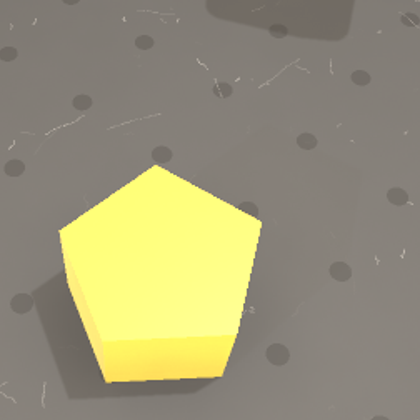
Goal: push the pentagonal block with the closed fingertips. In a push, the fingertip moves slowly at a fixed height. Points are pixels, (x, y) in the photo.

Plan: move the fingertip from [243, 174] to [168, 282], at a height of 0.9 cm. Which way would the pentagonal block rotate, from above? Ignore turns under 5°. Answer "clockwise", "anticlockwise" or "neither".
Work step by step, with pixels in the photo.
In the photo, it goes mostly down.
The center of mass is at [160, 282]. Projected to the push's height, it's at [159, 296].
The push's line passes through the center of mass.
Pushing down, through the center of mass, slides it with almost no turn.
Answer: neither
